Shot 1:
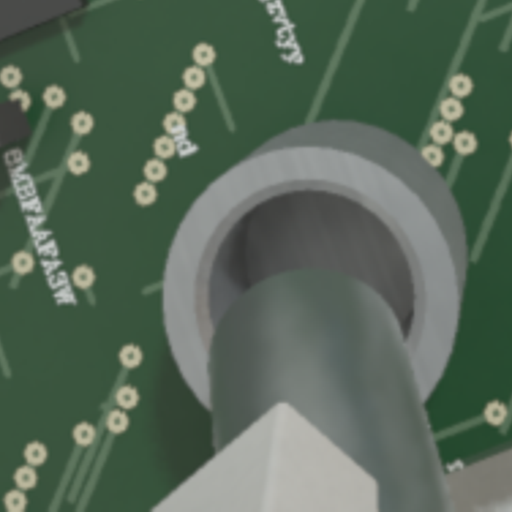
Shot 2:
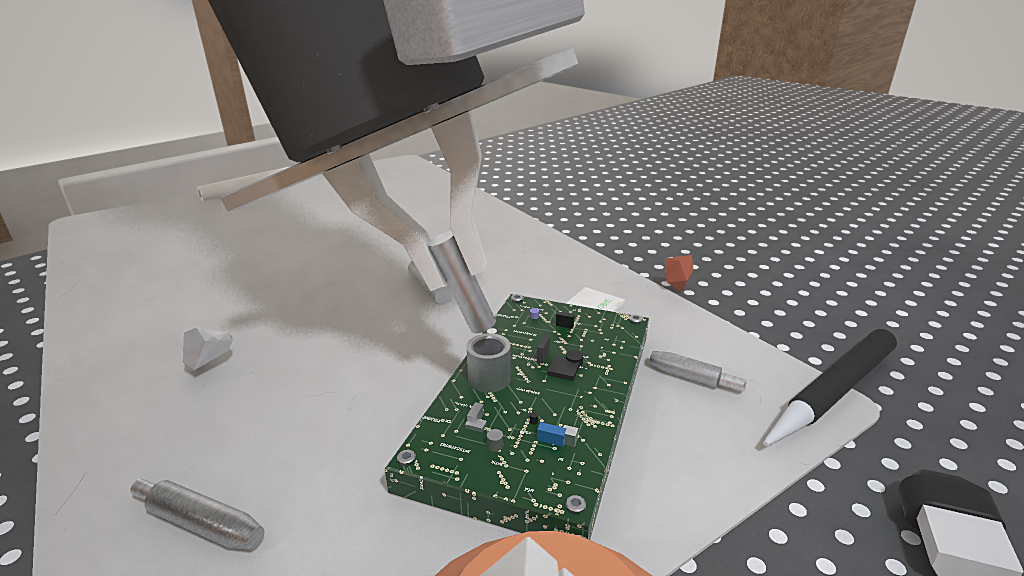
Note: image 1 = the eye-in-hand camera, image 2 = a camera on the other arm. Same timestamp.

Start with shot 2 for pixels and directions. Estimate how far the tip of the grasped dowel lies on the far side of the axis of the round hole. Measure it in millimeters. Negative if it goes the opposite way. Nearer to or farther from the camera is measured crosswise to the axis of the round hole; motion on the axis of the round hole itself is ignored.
0.4
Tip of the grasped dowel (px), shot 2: (483,325)
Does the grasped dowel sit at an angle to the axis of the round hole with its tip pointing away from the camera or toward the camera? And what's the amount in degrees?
Toward, 4 deg
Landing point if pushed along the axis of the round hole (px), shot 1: (325,325)
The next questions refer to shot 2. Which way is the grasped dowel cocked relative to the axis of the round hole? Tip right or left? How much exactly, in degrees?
Right, 21 deg
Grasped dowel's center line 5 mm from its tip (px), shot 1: (316,413)
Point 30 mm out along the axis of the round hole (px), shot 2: (486,277)
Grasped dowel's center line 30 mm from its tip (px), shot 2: (451,258)
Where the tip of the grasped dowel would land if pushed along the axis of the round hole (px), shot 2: (484,345)
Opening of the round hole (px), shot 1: (309,299)
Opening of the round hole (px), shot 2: (488,345)
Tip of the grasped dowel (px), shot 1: (306,361)
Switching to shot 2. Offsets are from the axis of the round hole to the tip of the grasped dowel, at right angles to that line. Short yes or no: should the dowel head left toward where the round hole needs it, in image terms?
No
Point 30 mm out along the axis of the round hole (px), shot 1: (226,434)
